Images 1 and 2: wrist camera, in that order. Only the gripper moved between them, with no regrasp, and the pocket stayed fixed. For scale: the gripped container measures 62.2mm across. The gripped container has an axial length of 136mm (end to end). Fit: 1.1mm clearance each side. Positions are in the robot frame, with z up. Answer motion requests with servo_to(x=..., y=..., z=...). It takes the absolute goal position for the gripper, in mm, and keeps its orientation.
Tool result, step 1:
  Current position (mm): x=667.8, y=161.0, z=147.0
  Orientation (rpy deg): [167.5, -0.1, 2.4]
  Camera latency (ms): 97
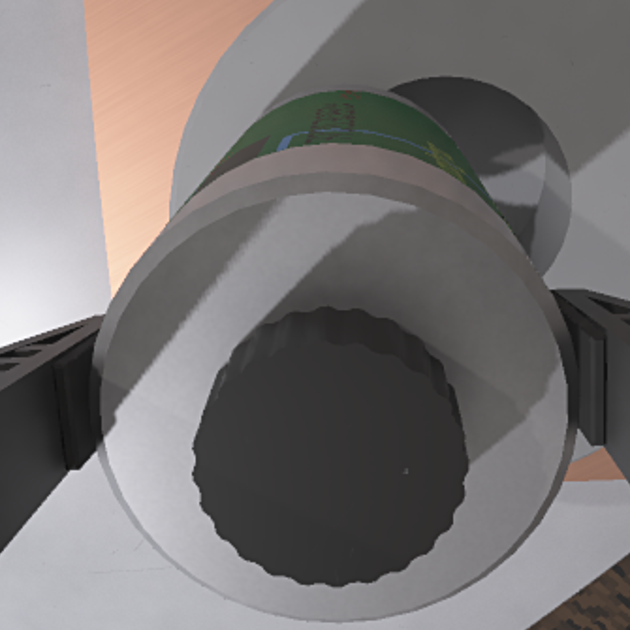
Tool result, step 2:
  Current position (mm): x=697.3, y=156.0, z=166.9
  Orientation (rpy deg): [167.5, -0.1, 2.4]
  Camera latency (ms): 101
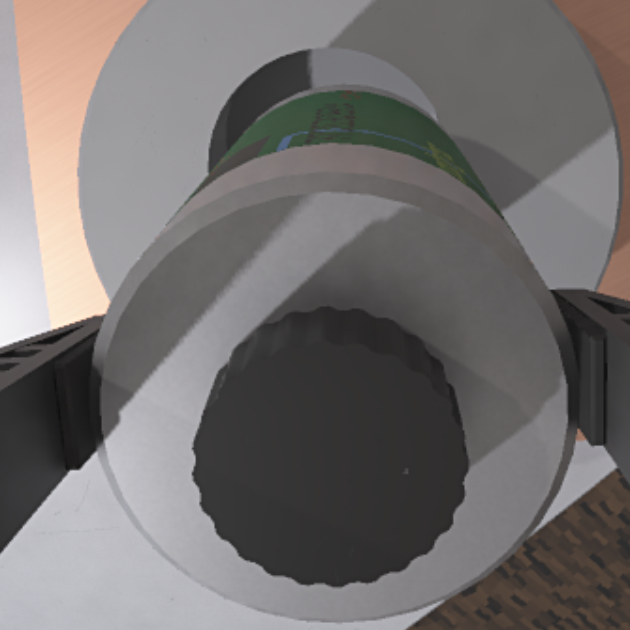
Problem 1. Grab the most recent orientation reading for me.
[167.5, -0.1, 2.4]
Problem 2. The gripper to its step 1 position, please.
servo_to(x=667.8, y=161.0, z=147.0)
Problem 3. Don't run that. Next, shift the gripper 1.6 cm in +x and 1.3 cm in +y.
servo_to(x=713.3, y=169.0, z=166.9)
